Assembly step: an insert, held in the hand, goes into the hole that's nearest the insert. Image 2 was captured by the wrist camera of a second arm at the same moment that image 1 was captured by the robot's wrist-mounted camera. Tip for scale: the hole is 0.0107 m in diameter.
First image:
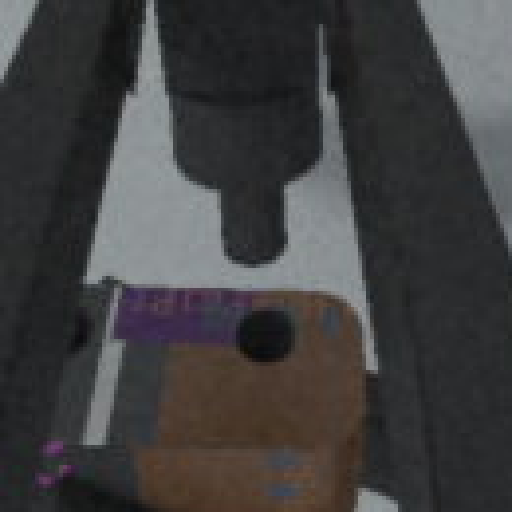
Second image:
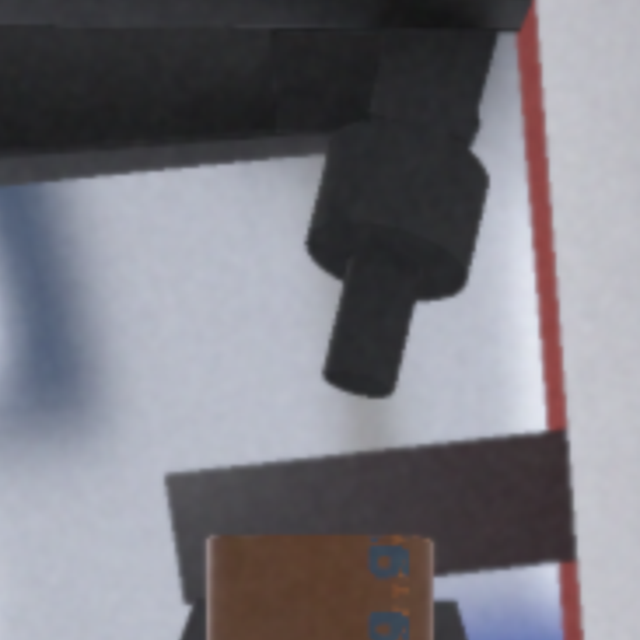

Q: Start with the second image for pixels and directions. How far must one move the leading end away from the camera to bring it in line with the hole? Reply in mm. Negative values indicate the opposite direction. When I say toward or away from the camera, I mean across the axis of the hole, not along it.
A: -1.8
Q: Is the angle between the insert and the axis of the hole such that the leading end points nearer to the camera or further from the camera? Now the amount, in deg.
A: nearer, 3.7 deg
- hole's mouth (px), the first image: [266, 335]
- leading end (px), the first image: [254, 246]
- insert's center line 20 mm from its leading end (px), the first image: [248, 136]
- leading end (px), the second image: [357, 385]
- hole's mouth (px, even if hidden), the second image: [359, 545]
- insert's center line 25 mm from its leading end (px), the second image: [397, 216]
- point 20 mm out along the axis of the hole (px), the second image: [359, 398]
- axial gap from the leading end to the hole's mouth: 22.2 mm
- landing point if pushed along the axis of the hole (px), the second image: [357, 546]
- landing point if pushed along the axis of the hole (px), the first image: [255, 336]
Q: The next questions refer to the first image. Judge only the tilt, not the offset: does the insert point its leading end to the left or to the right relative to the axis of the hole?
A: right
